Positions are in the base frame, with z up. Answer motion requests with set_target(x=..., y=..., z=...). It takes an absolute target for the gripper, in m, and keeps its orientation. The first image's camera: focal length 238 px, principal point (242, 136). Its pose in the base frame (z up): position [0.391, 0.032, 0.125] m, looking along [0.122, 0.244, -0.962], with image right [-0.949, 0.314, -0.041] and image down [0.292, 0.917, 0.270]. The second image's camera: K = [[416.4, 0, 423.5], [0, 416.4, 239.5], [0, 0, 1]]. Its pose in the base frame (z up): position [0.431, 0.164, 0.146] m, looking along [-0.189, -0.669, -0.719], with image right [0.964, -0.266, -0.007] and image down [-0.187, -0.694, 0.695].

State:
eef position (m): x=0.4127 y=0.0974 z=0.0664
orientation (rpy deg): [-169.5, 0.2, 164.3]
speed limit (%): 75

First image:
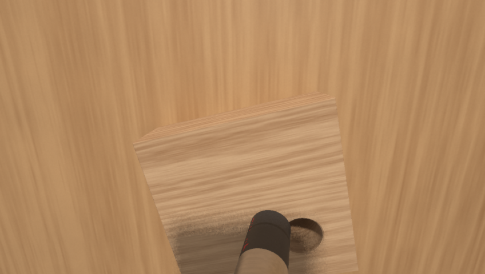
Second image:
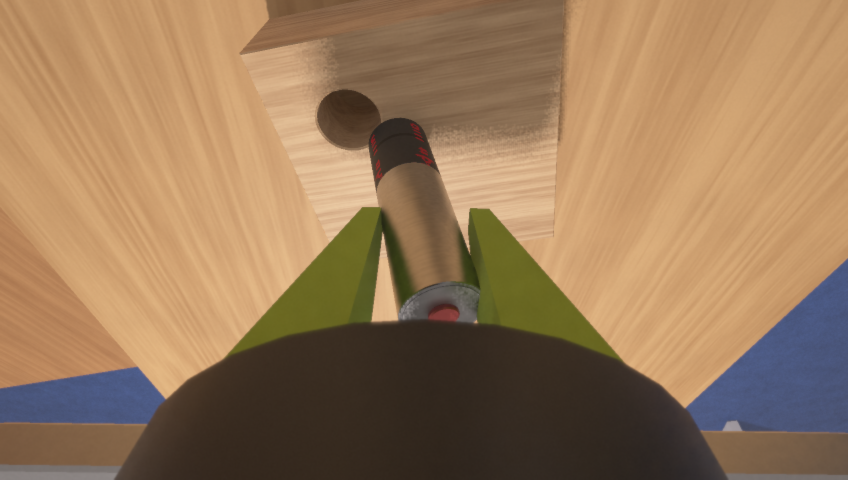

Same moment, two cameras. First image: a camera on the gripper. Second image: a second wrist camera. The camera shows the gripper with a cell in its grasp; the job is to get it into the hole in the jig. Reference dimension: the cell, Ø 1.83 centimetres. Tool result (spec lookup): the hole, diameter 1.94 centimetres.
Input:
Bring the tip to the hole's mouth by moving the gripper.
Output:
set_target(x=0.4005, y=0.1078, z=0.0647)

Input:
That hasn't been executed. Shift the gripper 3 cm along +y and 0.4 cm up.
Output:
set_target(x=0.4127, y=0.1274, z=0.0704)
